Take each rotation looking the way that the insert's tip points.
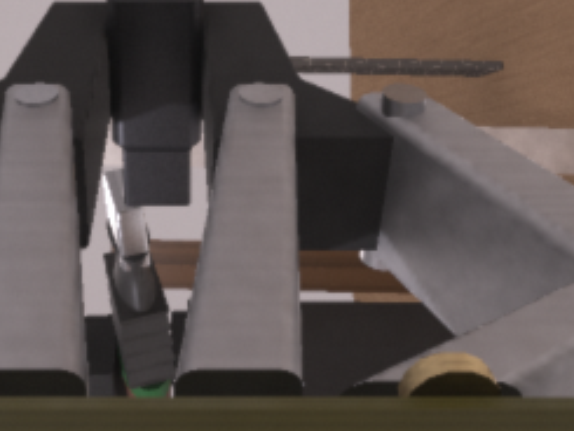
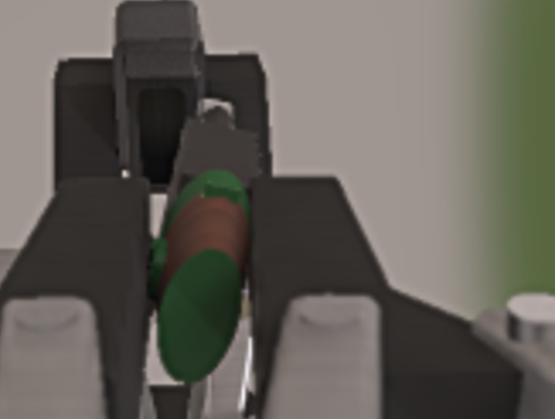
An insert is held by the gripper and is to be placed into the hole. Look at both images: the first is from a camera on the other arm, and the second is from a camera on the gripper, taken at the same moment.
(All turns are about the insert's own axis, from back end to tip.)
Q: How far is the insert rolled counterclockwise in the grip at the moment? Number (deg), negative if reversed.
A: -14
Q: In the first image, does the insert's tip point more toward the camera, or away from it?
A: Toward
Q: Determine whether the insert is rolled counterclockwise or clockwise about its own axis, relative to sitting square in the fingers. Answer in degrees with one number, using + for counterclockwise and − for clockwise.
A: -14
